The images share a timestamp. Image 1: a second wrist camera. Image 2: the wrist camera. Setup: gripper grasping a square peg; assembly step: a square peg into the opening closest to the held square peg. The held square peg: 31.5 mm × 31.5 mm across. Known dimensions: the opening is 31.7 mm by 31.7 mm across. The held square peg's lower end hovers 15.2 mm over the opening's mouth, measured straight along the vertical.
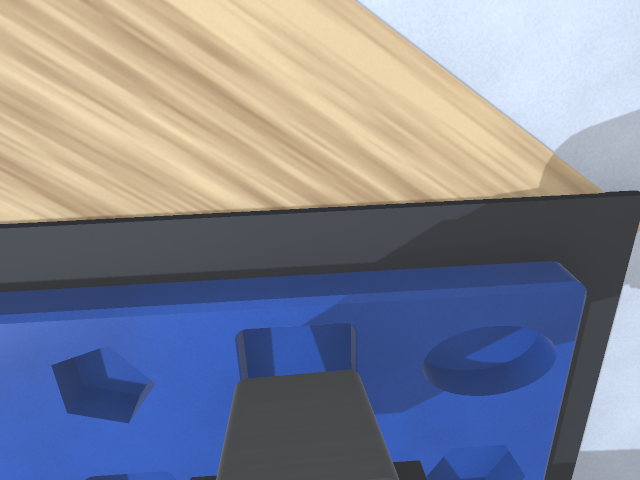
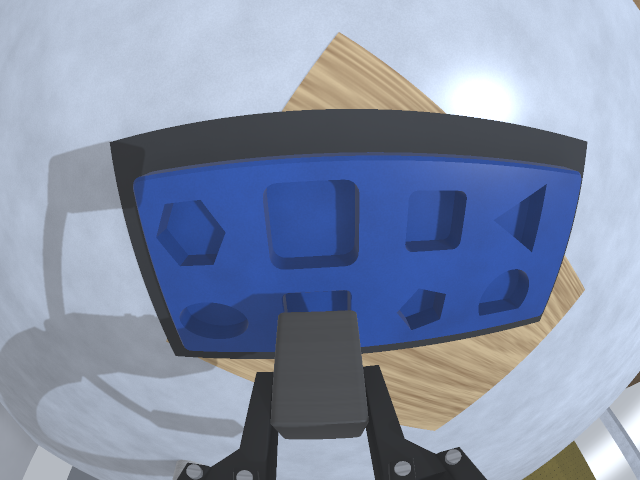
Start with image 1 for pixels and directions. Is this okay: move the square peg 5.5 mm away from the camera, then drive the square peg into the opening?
No. That move goes the wrong way. Swing the square peg's back end 16.4° away from the camera, pivoting on its leading end. Shift the square peg 5.5 mm towards the camera. Then push it straight in.
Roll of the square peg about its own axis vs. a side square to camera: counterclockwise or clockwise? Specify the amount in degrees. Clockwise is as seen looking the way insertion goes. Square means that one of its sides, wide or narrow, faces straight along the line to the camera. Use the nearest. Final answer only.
Clockwise, 0.7°
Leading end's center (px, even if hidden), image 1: x=301, y=431
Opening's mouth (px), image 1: x=299, y=374
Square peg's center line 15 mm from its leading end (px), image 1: x=304, y=467
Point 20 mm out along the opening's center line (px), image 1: x=300, y=430
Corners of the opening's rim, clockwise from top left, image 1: x=235, y=330, x=355, y=323, x=355, y=413, x=247, y=421
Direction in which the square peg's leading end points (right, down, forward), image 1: [-0.08, -0.14, 0.99]
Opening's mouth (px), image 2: x=318, y=319
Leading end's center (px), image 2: x=318, y=331
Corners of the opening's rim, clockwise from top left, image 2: x=281, y=294, x=350, y=290, x=349, y=339, x=289, y=343
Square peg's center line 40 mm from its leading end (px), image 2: x=320, y=421
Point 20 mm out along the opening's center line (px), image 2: x=319, y=348
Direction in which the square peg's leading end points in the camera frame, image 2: [-0.03, -0.66, 0.75]
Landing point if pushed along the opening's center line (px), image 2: x=317, y=310
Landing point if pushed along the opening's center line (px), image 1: x=300, y=389
